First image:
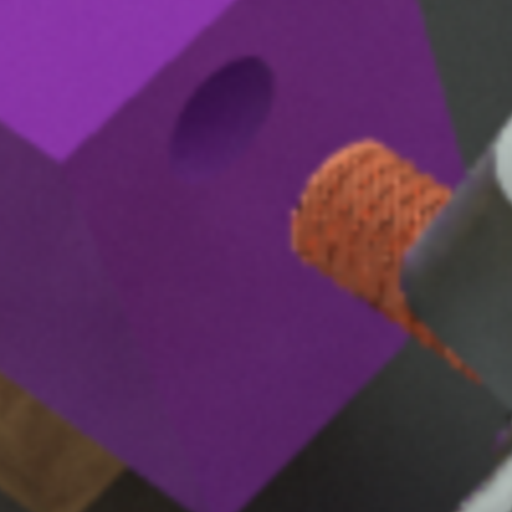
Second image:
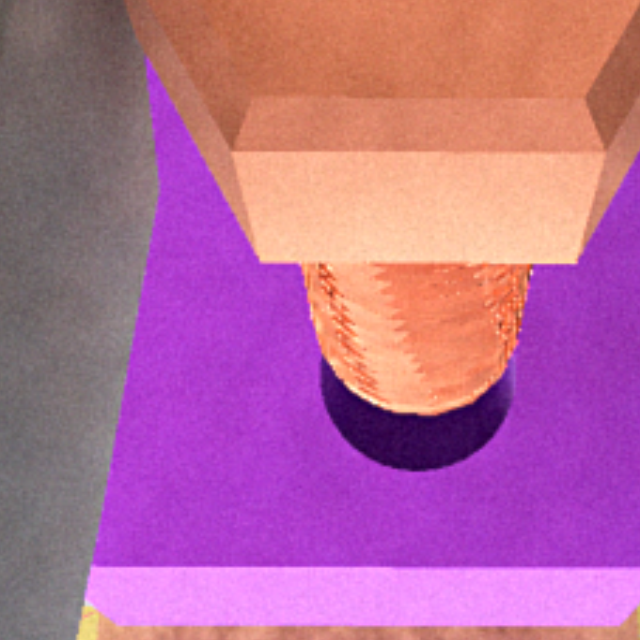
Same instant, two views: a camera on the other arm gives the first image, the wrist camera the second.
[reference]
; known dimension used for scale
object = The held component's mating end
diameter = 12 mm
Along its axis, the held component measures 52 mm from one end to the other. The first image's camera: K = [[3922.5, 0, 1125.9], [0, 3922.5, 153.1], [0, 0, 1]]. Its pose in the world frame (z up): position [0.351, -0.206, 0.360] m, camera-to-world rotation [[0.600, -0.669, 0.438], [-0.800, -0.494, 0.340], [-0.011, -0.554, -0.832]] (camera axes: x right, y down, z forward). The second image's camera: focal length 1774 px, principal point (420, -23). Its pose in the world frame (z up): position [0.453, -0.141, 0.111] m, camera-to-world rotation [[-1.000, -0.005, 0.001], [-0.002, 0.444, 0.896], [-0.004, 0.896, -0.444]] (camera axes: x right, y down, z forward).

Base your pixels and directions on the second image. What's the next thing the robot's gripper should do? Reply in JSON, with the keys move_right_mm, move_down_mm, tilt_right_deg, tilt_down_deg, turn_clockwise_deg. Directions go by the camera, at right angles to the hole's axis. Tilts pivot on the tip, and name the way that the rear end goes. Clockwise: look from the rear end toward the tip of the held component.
{"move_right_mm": 0.0, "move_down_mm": 0.1, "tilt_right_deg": 0, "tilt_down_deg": 0, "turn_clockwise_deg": 0}
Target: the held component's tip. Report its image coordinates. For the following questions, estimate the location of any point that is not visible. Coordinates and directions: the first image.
(337, 199)
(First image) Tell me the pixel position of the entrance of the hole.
(222, 120)
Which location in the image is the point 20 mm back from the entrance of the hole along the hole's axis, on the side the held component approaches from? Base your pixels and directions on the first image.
(394, 237)
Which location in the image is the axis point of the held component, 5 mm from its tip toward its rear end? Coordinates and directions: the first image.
(381, 228)
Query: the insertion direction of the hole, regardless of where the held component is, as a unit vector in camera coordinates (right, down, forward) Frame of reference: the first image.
[-0.80, -0.49, 0.34]
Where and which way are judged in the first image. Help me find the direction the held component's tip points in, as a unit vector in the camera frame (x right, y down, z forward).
[-0.80, -0.49, 0.34]
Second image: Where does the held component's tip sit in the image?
(417, 312)
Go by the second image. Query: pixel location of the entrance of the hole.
(417, 371)
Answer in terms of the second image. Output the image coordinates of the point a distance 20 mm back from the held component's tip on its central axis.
(418, 196)
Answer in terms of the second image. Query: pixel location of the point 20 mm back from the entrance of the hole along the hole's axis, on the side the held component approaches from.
(417, 280)
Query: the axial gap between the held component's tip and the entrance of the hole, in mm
13.5
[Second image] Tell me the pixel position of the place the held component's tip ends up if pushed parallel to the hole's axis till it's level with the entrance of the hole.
(417, 370)
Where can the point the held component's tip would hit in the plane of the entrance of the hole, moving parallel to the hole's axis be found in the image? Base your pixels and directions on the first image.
(222, 120)
